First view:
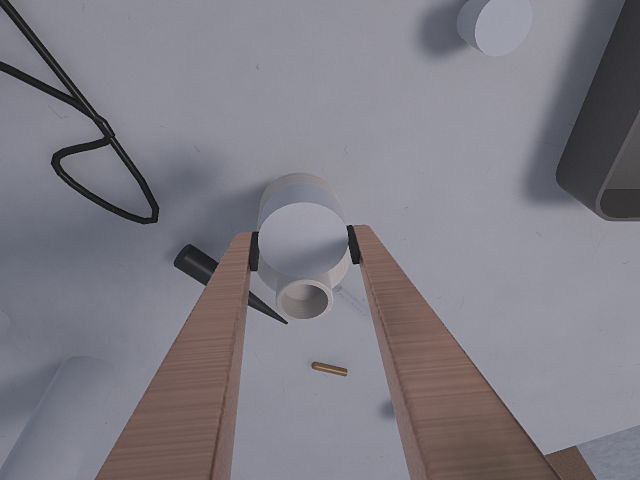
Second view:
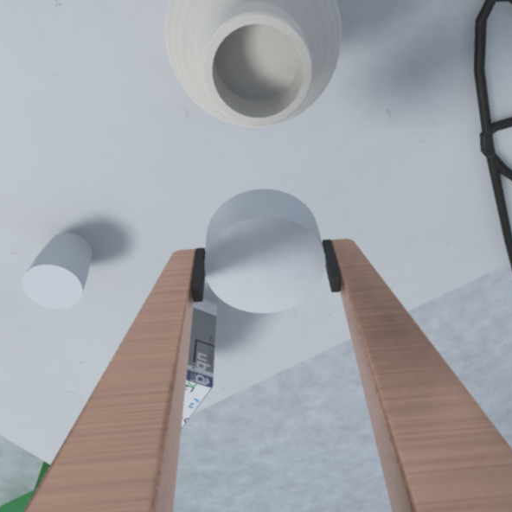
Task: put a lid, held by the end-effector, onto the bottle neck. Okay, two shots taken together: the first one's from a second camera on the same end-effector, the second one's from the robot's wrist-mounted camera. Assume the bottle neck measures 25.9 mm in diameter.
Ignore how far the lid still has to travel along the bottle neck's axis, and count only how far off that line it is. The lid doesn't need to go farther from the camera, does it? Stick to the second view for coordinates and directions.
No, it doesn't.
